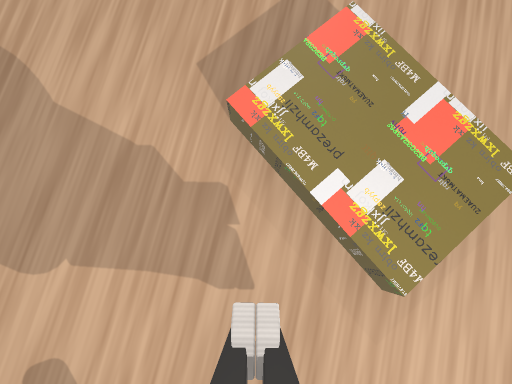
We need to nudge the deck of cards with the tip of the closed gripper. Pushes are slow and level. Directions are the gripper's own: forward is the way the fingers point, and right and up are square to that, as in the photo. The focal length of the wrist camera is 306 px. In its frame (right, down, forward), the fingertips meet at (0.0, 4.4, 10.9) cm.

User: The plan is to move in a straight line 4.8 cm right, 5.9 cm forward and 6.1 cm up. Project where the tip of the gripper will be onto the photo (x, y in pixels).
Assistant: (376, 98)

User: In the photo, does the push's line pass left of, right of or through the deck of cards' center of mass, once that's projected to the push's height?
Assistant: Left of it

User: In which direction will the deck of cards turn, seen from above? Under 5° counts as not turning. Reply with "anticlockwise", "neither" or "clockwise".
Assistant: clockwise
